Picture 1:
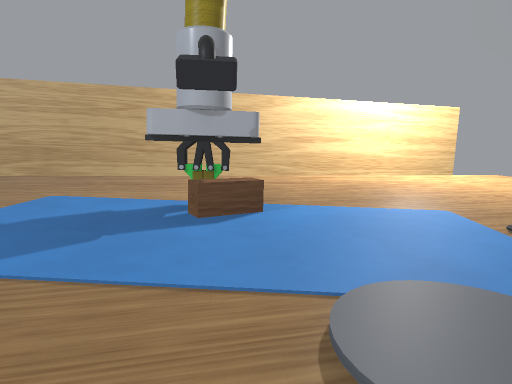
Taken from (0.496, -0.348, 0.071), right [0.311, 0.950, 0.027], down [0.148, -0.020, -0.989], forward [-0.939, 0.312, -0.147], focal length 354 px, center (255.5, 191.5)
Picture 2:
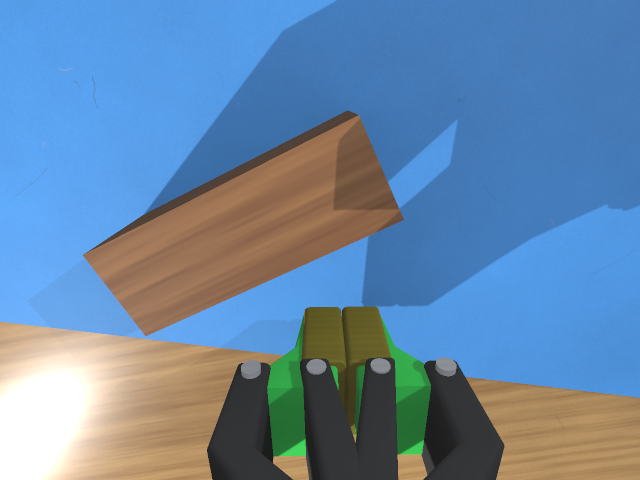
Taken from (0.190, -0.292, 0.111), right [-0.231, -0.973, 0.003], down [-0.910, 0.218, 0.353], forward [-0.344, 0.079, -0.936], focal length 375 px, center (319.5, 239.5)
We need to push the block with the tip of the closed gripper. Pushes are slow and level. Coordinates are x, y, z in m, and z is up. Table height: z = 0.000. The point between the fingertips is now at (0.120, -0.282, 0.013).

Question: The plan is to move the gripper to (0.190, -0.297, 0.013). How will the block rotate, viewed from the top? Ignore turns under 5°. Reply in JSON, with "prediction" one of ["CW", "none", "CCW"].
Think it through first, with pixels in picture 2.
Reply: The push goes from (341, 340) to (339, 90).
In picture 2, it goes mostly up.
The center of mass is at (252, 216).
The push's line passes right of the center of mass.
Pushing up, right of the center of mass, turns it counterclockwise.
Answer: {"prediction": "CCW"}

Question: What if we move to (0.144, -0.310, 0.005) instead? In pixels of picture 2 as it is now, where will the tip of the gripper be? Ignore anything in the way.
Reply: (413, 240)
